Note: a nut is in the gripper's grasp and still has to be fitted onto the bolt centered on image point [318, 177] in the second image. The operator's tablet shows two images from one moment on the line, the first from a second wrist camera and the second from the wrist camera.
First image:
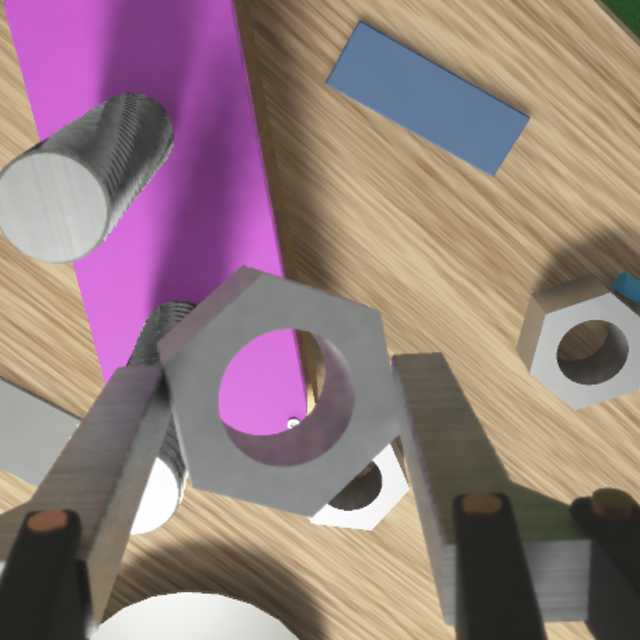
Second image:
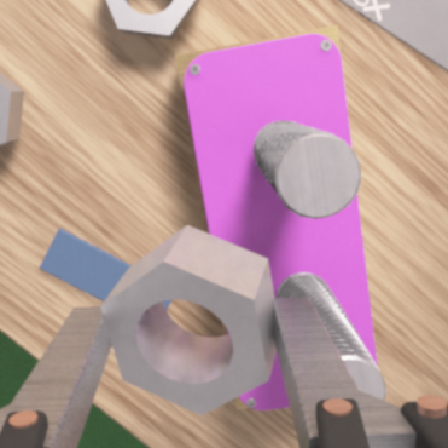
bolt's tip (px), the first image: (127, 491)
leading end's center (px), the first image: (265, 374)
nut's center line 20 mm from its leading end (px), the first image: (287, 397)
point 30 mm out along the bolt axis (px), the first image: (96, 582)
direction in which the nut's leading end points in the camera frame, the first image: [-0.22, -0.09, 0.97]
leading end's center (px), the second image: (204, 299)
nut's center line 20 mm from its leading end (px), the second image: (184, 342)
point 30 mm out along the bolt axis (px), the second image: (341, 194)
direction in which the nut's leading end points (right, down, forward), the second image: [0.26, -0.43, 0.86]
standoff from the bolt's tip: 8.2 mm
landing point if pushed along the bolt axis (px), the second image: (204, 290)
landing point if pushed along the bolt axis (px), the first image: (266, 357)
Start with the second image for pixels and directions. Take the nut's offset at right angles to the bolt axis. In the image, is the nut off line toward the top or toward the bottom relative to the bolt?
Toward the bottom
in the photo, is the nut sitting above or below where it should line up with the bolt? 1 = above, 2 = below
2
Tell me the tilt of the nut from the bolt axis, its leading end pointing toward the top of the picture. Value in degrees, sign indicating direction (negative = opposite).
+13
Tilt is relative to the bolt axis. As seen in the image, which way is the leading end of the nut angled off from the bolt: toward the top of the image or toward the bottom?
top
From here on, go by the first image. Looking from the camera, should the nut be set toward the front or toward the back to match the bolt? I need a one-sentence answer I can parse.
It should be set toward the back.
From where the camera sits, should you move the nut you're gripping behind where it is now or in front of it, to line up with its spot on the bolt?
Behind
